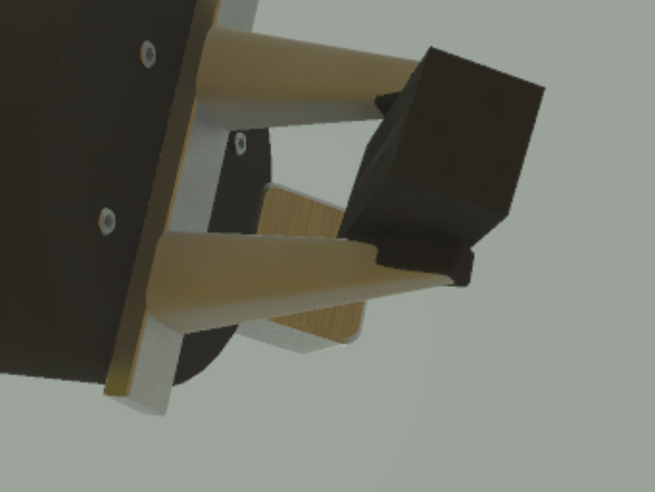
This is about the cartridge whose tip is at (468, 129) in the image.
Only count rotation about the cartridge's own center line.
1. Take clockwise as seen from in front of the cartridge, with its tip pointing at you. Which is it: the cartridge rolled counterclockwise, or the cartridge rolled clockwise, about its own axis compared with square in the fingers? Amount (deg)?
7° clockwise
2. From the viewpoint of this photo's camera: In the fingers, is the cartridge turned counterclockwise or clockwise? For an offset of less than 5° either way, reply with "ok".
clockwise
